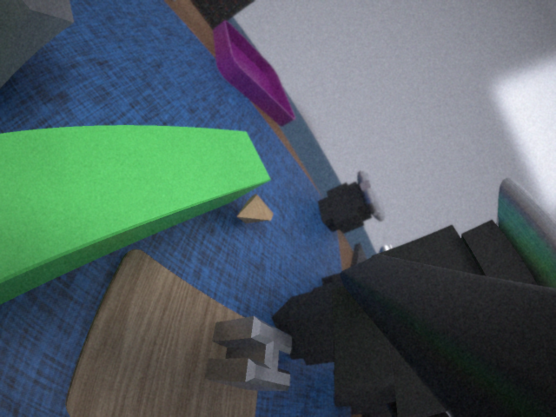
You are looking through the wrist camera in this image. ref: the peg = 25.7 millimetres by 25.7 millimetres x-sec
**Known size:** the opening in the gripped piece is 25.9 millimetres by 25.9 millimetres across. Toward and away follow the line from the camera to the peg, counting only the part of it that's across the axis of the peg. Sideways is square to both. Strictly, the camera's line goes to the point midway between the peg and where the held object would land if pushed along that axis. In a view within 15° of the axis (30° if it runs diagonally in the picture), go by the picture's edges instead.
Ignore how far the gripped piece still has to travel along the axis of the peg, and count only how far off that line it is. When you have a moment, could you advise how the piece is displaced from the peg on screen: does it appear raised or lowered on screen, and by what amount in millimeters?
Lowered, 2.8 mm

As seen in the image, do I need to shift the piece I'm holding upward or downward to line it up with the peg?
upward

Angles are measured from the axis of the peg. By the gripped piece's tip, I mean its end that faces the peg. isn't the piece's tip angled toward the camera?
yes

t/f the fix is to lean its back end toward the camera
true
